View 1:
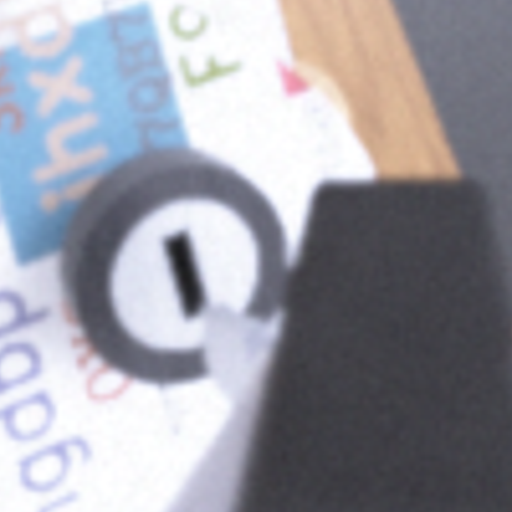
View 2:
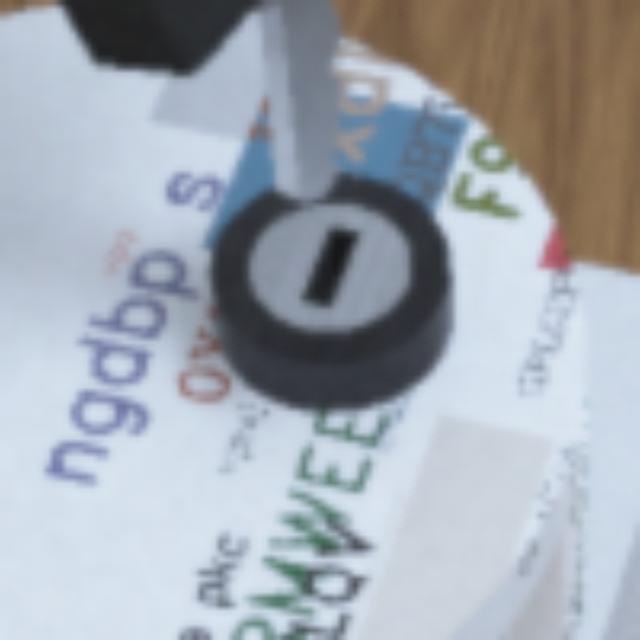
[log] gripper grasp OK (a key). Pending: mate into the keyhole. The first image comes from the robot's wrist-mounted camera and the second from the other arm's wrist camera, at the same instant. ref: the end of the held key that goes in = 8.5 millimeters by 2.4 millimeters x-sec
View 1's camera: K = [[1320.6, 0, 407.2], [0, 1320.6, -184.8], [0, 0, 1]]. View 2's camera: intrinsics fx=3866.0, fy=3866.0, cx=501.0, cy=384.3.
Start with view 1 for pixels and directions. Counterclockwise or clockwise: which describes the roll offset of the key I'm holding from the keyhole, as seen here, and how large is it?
Clockwise, 15.9°.
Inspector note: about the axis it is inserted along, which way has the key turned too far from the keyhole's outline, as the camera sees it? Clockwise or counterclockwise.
clockwise
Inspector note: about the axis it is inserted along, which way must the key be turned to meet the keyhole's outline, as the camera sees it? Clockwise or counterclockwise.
counterclockwise
